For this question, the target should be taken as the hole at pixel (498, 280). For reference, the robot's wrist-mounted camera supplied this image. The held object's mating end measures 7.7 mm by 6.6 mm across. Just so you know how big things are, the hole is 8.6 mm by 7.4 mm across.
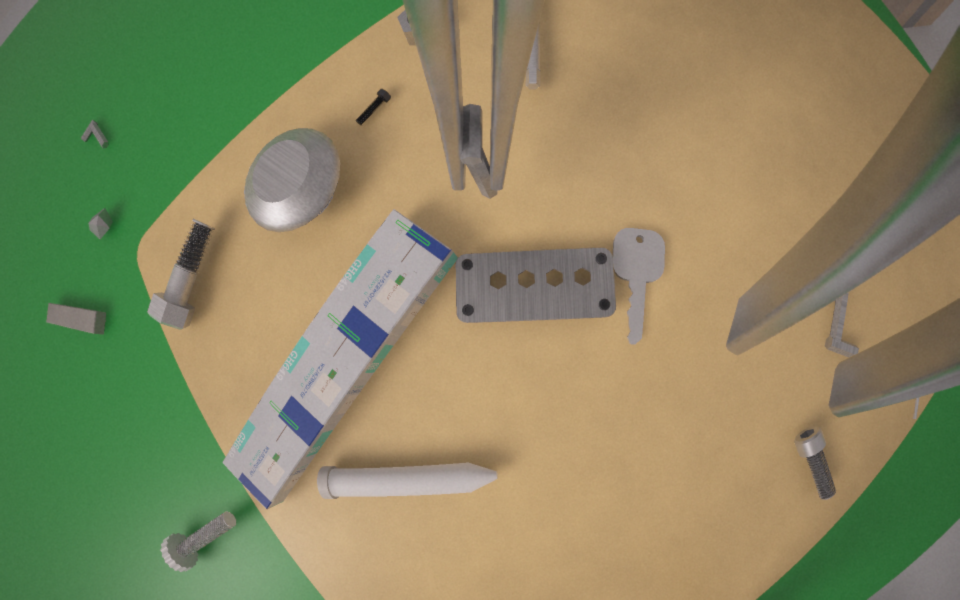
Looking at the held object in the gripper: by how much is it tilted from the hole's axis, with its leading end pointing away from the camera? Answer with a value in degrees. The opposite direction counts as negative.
4

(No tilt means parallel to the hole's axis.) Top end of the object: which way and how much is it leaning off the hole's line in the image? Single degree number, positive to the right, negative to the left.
-3°

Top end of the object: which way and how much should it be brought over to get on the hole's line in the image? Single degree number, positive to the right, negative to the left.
3°

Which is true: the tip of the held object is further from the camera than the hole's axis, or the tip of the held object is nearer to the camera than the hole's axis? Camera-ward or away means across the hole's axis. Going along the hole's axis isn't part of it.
Further

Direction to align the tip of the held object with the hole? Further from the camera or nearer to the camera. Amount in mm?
34.5 mm nearer

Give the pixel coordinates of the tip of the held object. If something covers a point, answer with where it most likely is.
x=490, y=190

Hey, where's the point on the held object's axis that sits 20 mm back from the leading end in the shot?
x=483, y=175

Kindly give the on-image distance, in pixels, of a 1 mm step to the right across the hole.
2.2

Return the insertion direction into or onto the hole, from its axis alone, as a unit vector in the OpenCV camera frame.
[0.12, 0.15, 0.98]

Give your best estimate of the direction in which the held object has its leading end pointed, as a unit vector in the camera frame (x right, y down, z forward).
[0.15, 0.08, 0.99]

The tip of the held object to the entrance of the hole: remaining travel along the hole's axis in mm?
Hard to tell from nearly end-on: probably 8 to 29 mm. A look from the side would help.

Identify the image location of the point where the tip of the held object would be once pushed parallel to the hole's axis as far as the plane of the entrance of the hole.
x=494, y=204

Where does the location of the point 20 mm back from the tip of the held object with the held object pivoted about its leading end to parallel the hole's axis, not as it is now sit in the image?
x=484, y=171
